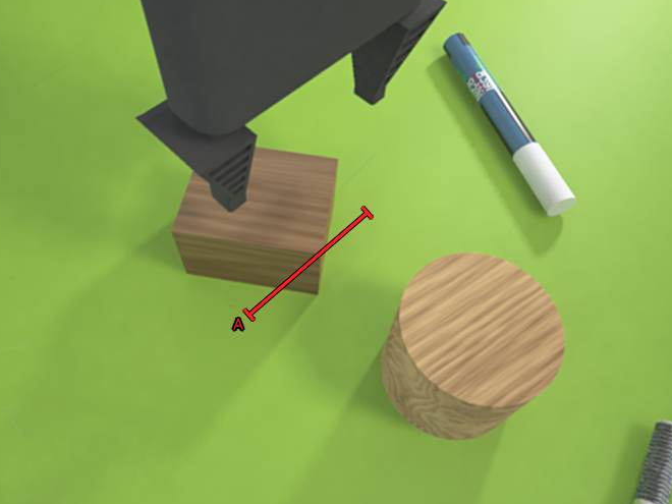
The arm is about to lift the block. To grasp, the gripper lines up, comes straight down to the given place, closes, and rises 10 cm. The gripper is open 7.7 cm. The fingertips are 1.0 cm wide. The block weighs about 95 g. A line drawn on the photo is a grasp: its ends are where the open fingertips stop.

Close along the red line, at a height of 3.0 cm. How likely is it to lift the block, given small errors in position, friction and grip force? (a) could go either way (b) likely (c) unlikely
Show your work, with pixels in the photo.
Open fingertips: (249, 314) and (367, 212)
Way in: clear.
The fingers overlap it by 1.1 cm from their tips.
They meet a corner or a slope.
That's too steep for friction to hold.
Answer: c
